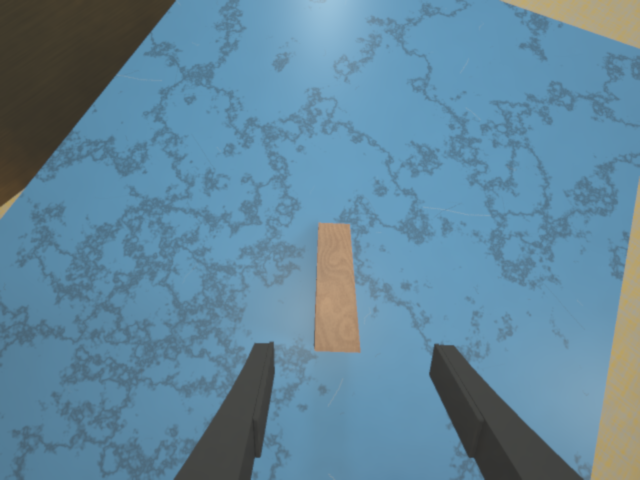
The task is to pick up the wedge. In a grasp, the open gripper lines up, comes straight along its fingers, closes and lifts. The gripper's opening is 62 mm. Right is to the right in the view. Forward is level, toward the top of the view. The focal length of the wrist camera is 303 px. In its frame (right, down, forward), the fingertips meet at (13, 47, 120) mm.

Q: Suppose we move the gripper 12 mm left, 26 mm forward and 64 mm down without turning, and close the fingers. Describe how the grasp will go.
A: It's held firmly, and lifts cleanly.
